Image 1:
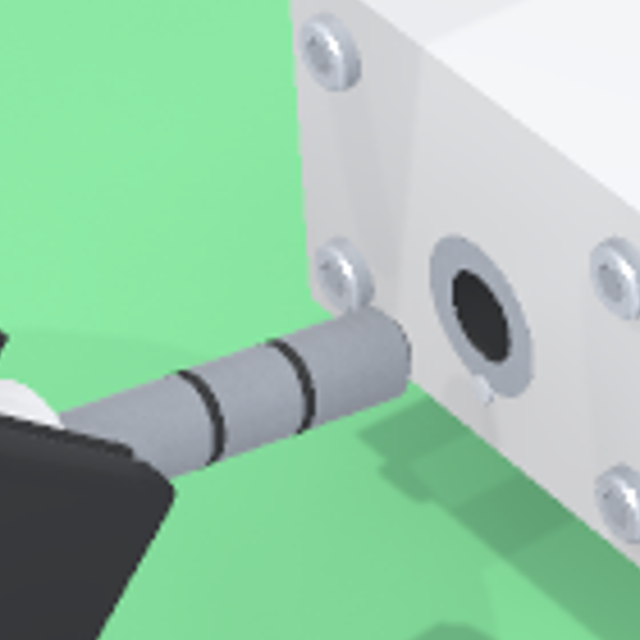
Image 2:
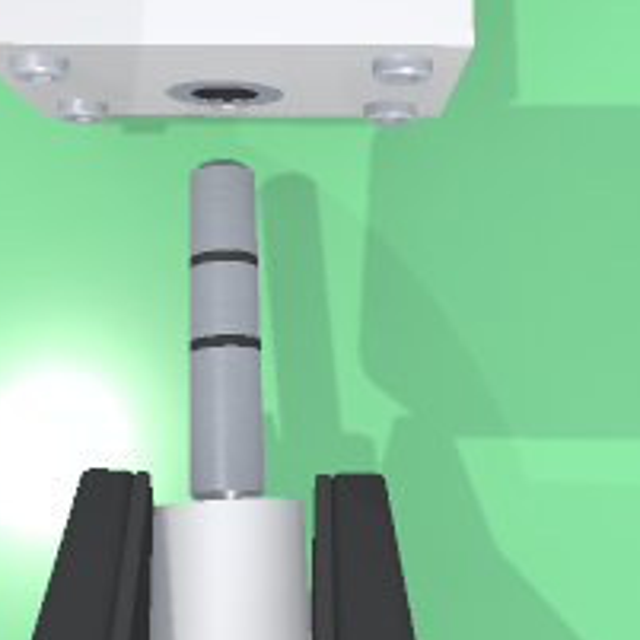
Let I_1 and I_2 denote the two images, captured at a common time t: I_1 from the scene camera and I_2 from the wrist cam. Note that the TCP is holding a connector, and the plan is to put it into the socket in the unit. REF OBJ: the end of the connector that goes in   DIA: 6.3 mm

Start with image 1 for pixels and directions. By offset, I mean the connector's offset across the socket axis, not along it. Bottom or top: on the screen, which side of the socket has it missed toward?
top

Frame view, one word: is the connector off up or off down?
up

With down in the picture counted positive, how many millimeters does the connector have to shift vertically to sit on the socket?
0.7 mm

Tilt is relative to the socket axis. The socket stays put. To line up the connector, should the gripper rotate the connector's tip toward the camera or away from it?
Rotate the tip 10° toward the camera.

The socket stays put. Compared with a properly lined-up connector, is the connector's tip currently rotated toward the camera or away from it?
The tip is rotated 10° away from the camera.

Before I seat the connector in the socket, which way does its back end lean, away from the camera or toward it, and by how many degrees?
Toward the camera, by 10 degrees.

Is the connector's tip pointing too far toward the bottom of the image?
Yes
